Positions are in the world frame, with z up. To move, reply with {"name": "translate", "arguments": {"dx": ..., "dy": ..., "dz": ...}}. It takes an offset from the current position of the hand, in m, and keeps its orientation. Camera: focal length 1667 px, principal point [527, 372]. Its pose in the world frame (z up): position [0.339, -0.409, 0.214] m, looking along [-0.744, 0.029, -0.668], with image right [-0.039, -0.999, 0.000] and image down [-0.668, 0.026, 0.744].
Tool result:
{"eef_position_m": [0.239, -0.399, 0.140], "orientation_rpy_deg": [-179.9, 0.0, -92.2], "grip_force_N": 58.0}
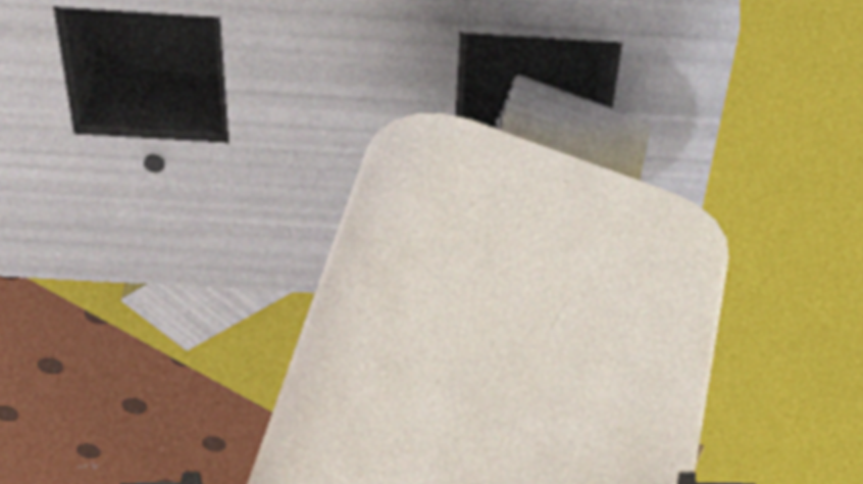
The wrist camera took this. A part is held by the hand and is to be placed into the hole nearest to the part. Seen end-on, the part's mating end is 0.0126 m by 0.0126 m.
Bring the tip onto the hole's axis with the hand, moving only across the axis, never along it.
{"name": "translate", "arguments": {"dx": 0.002, "dy": 0.002, "dz": 0.000}}
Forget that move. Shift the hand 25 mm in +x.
{"name": "translate", "arguments": {"dx": 0.025, "dy": 0.000, "dz": 0.000}}
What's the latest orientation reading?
[-179.9, 0.0, -92.2]
